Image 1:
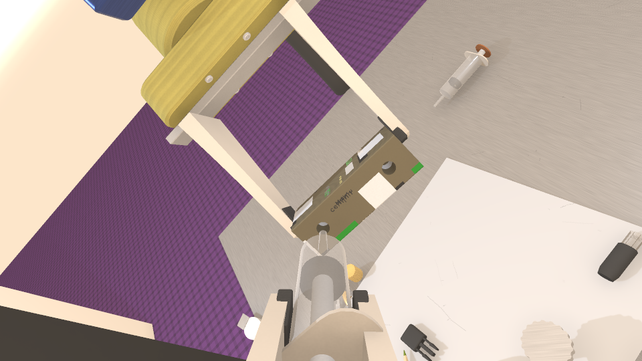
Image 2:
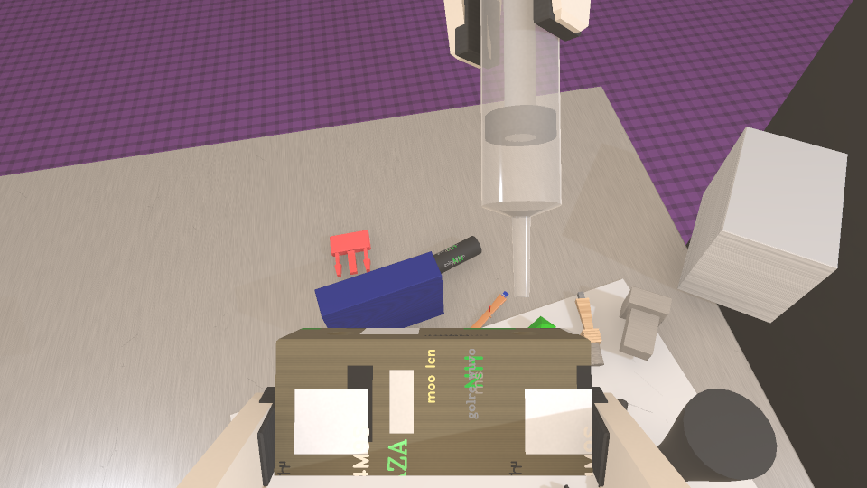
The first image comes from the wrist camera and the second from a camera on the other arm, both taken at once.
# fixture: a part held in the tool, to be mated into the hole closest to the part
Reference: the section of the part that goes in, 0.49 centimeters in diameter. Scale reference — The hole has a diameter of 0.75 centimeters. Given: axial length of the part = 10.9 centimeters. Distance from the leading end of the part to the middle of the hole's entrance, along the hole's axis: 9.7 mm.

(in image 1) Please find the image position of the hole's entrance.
(323, 228)

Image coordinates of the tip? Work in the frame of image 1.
(323, 233)

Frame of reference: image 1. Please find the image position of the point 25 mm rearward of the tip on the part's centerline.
(322, 255)

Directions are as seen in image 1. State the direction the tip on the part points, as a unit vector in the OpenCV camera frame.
[0.01, -0.28, 0.96]

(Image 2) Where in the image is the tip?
(521, 296)

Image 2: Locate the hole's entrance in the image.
(524, 333)

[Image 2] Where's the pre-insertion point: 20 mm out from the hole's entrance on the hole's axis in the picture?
(524, 258)

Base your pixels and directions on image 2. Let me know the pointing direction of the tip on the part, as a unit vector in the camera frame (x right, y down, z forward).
[0.00, 1.00, -0.05]

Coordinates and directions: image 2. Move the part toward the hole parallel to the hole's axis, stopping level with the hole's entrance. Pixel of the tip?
(522, 333)

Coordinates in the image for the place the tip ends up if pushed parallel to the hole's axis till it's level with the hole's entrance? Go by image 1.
(323, 226)

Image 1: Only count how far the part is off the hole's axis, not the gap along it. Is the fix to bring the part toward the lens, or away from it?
Away from the lens, 1.2 mm.

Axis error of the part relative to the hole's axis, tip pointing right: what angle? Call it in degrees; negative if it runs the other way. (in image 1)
0
